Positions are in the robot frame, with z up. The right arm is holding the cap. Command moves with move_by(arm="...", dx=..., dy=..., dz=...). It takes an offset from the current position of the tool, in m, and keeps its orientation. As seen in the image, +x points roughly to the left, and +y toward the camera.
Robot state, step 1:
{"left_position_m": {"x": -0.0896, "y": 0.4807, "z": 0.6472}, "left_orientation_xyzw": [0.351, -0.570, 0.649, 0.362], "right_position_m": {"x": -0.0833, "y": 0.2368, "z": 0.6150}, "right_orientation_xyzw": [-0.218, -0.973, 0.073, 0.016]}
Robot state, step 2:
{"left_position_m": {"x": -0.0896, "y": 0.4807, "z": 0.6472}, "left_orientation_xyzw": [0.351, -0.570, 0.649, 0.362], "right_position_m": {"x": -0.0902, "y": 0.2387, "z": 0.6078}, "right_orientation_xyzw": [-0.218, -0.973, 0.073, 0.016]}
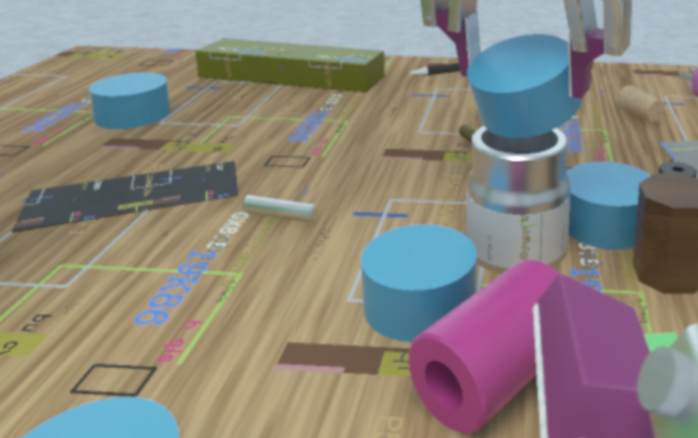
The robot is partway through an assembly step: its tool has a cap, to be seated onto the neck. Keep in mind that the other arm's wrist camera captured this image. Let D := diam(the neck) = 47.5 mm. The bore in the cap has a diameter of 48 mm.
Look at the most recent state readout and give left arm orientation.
[0.351, -0.570, 0.649, 0.362]
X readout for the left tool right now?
-0.0896
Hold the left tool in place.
move_by(arm="left", dx=0.0000, dy=0.0000, dz=0.0000)
